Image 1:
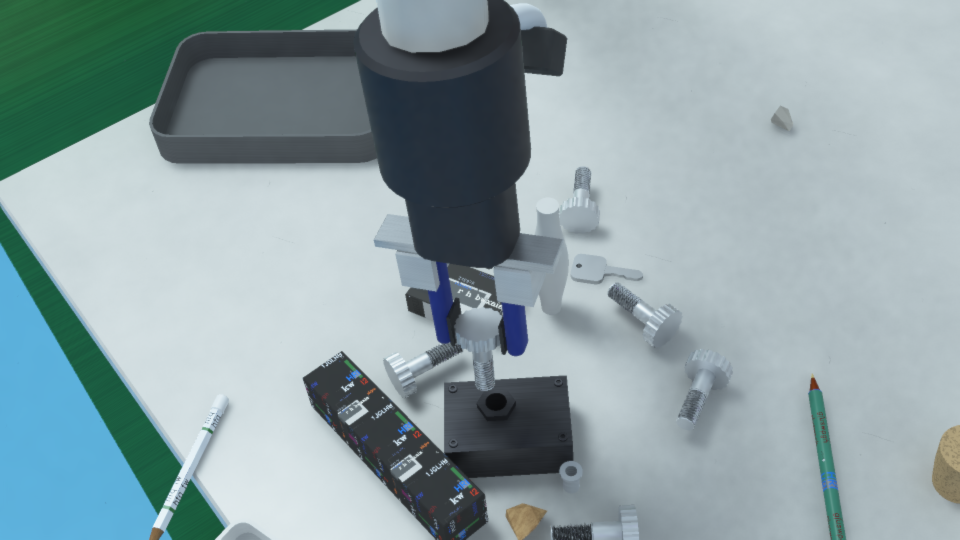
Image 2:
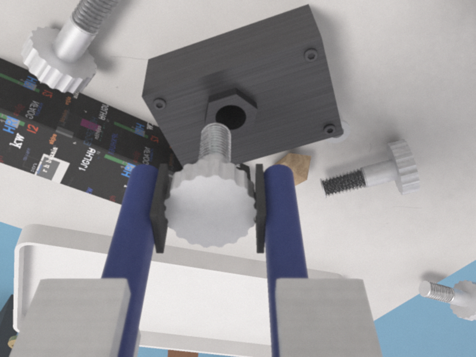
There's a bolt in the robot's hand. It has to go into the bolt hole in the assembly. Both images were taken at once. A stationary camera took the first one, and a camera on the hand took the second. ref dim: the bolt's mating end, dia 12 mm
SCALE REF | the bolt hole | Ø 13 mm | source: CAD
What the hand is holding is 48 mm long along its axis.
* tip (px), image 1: [485, 384]
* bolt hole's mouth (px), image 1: [496, 401]
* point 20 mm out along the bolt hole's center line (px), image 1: [494, 382]
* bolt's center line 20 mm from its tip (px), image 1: [482, 360]
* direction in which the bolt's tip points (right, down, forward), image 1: [0.07, 0.77, 0.64]
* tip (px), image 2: [216, 135]
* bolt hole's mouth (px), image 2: [230, 117]
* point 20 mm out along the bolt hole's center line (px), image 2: [232, 148]
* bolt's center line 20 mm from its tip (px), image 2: [214, 163]
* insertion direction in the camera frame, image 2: [-0.05, -0.69, 0.72]
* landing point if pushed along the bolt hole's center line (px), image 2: [215, 115]
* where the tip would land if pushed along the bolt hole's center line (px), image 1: [486, 397]
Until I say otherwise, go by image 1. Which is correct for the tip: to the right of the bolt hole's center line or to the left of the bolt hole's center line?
left
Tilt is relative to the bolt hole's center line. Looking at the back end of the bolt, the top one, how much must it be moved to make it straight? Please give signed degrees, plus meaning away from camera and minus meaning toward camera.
-9°
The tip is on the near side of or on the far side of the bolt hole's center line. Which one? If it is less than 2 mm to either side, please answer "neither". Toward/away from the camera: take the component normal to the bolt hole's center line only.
far side
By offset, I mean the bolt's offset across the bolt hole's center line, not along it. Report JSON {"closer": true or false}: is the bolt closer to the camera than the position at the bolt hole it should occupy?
{"closer": false}
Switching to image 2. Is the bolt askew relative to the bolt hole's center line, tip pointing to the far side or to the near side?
far side
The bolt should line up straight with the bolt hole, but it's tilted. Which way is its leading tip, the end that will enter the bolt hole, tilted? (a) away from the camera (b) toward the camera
a
